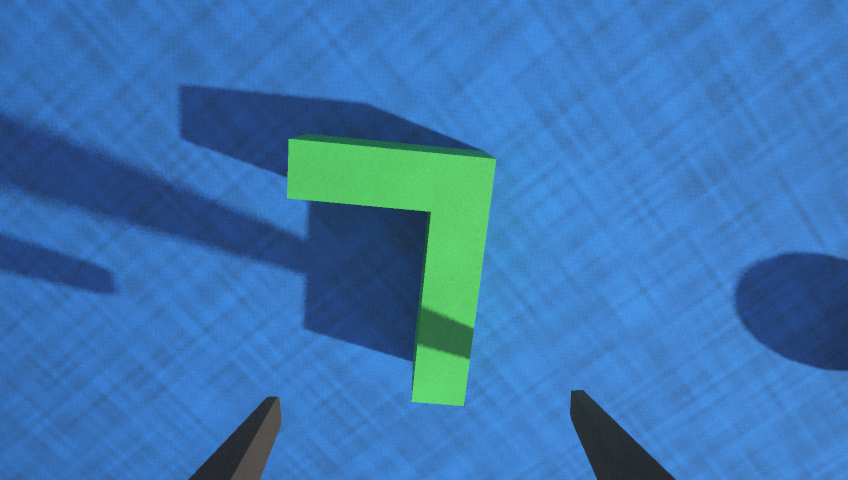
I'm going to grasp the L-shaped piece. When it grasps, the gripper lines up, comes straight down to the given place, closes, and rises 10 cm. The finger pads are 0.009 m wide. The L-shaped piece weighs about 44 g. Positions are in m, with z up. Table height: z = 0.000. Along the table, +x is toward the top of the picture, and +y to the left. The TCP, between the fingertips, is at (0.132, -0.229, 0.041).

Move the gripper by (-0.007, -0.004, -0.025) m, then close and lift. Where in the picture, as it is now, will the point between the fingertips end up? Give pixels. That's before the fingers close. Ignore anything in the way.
(436, 381)

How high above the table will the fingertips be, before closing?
0.017 m

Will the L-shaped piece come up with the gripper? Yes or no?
Yes

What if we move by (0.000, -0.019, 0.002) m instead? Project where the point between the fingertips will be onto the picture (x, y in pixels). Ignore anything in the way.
(494, 409)
